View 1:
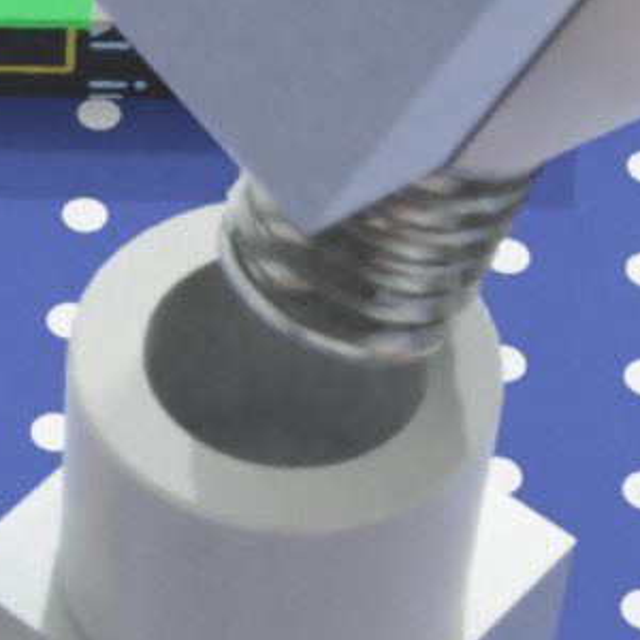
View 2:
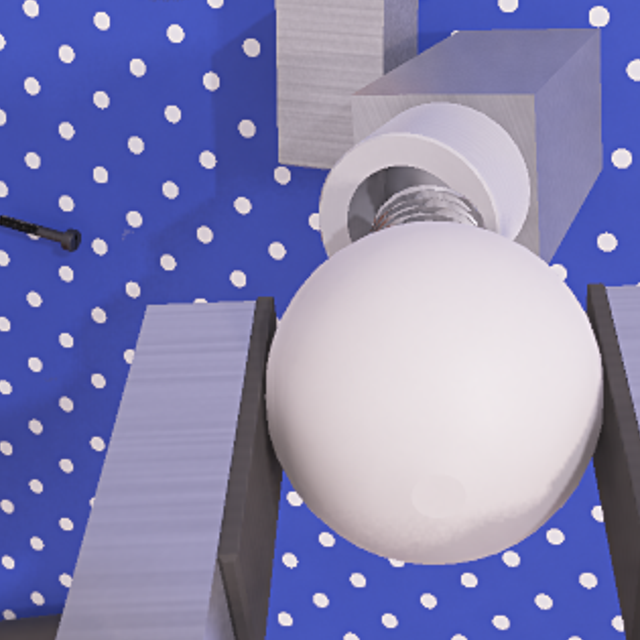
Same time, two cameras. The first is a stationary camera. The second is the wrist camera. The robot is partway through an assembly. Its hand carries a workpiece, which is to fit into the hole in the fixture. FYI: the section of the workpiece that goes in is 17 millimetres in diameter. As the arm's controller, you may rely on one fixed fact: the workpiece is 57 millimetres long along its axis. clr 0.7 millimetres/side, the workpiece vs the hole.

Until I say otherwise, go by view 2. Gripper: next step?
Swing the workpiece's tail end 17.6 degrees left and 6.5 degrees toward the top of the picture, pivoting on its leading end. Shift the workpiece 4.4 mm left. Then push it straight in.
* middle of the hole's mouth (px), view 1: (286, 355)
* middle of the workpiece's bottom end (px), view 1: (334, 280)
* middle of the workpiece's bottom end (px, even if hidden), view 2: (428, 236)
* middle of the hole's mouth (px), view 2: (406, 226)
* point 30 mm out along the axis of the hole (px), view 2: (331, 303)
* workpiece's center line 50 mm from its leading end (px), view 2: (436, 450)
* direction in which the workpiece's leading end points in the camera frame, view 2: [-0.02, -0.42, 0.91]
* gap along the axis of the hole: 3.6 mm
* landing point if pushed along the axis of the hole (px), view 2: (435, 228)
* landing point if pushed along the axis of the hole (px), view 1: (330, 317)
